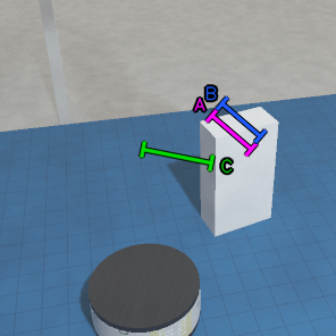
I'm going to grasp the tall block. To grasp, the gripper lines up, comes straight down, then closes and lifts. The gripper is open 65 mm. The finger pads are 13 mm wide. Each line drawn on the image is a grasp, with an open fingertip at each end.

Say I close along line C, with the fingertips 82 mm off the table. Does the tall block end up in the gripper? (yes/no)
no
